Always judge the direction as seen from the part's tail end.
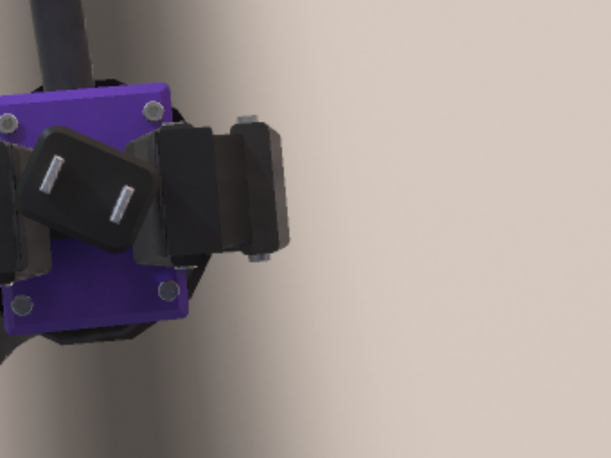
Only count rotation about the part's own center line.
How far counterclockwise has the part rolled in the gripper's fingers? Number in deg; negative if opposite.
29
